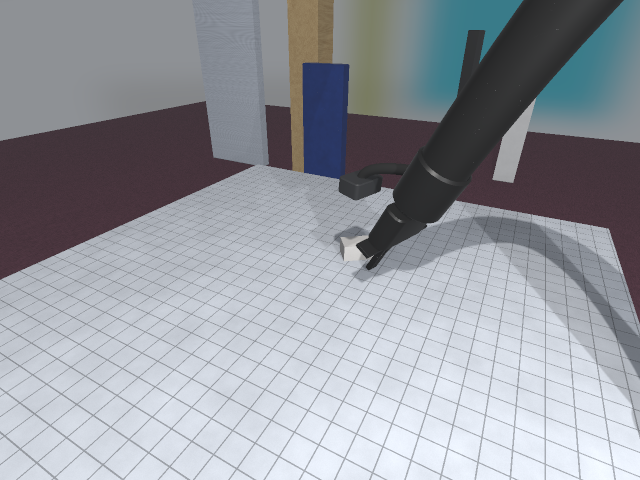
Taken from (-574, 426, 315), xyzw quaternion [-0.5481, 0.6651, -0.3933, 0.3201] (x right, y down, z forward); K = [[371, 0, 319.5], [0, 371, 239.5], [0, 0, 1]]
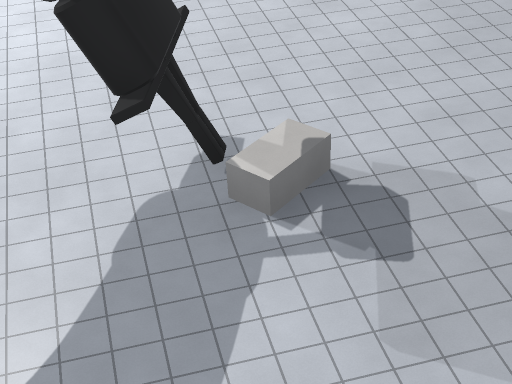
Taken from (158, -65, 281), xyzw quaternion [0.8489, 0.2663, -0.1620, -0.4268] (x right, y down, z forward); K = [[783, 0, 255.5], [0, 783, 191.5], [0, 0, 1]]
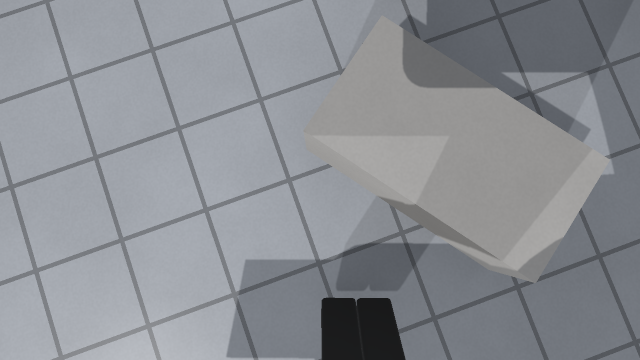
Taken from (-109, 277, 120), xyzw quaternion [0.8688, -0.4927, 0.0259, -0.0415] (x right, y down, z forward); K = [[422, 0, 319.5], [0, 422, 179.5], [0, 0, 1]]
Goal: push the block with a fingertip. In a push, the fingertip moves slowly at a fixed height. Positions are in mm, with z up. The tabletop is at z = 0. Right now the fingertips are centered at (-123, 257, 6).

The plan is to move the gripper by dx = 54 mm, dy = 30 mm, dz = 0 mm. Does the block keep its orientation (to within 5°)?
No
